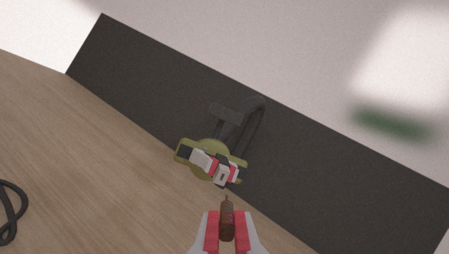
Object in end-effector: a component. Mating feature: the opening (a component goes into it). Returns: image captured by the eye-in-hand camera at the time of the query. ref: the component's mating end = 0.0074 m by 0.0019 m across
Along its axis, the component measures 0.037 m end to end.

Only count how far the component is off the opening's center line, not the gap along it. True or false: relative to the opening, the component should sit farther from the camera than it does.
True
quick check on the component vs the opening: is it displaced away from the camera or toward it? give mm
toward the camera, 1.8 mm
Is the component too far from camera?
No
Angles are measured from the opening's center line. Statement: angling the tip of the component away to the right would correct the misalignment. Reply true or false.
false
